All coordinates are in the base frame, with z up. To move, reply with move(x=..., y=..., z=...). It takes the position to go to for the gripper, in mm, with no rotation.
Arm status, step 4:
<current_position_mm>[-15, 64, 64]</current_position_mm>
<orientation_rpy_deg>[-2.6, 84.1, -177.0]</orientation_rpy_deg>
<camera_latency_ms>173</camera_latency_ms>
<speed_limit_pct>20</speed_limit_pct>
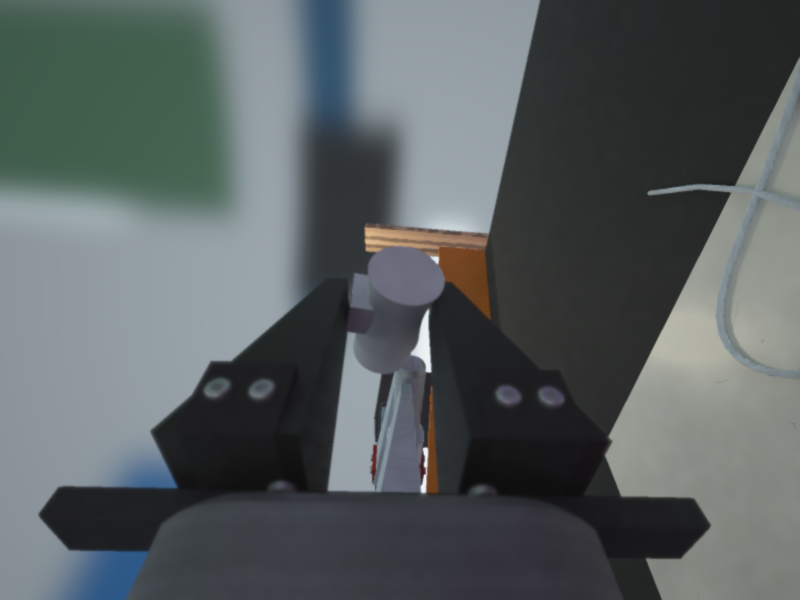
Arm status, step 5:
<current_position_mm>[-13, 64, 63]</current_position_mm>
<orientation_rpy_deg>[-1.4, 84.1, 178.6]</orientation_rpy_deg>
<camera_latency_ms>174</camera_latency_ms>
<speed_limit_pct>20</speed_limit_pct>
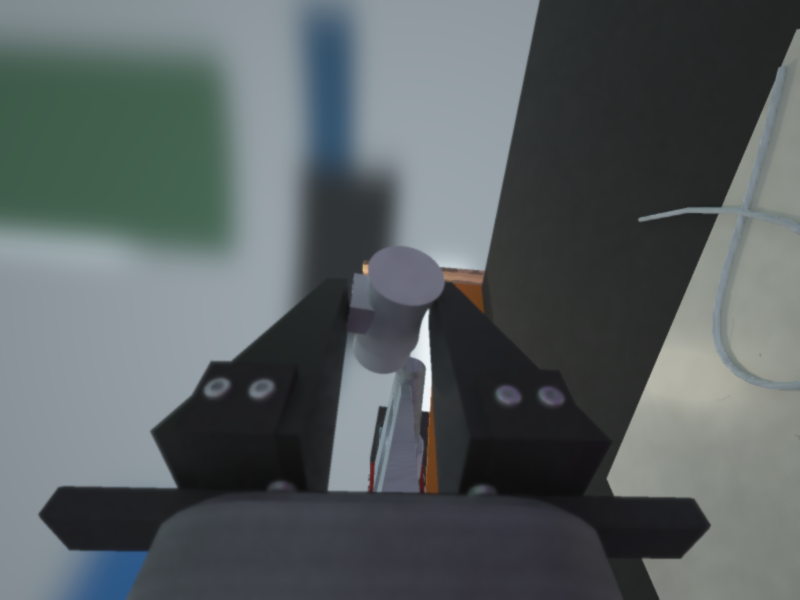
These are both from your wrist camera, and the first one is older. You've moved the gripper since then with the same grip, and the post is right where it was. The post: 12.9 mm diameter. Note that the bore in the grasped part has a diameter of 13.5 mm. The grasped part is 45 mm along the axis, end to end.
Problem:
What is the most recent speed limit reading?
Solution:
20%
